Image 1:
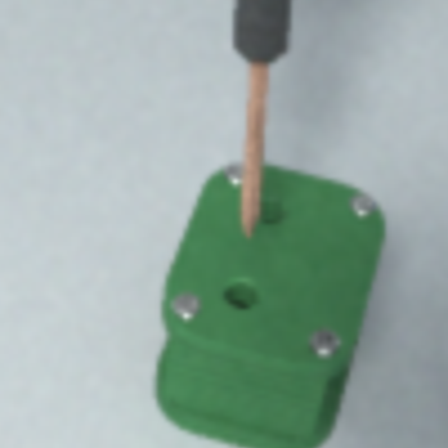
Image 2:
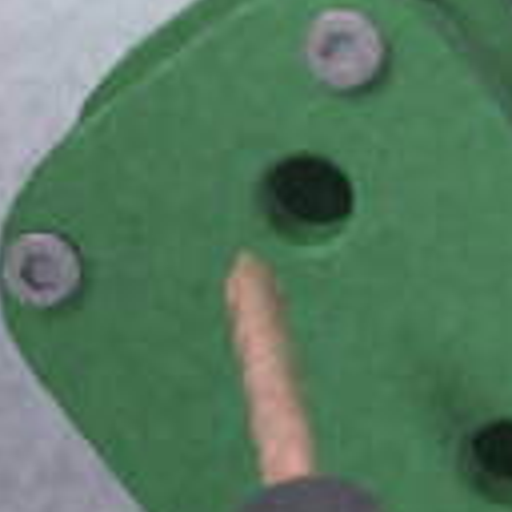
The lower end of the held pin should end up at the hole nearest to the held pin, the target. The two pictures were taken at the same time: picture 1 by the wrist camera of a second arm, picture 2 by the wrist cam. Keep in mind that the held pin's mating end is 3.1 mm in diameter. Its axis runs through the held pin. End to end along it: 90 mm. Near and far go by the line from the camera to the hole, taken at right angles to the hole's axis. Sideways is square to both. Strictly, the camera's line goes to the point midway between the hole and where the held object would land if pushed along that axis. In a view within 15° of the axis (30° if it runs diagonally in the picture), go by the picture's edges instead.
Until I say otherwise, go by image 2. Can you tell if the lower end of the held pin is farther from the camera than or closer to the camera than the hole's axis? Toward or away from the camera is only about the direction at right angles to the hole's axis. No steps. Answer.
closer
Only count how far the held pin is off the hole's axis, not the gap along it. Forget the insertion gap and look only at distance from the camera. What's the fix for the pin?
Move it away from the camera.
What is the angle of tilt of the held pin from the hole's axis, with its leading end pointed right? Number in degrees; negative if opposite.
-16
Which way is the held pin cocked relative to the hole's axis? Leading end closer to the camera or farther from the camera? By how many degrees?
closer, 2 degrees
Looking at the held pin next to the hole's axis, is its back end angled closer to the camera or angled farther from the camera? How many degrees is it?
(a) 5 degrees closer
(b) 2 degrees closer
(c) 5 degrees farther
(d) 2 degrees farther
d
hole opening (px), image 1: (242, 293)
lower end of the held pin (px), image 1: (248, 237)
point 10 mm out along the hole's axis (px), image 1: (247, 255)
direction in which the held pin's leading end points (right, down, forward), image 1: [0.02, 0.83, 0.56]
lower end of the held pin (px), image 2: (245, 252)
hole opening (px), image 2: (307, 204)
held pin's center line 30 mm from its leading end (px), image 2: (299, 506)
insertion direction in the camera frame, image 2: [0.12, -0.34, 0.93]
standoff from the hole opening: 16.9 mm
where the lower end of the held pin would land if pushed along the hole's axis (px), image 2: (283, 173)
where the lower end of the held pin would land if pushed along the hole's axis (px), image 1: (238, 303)
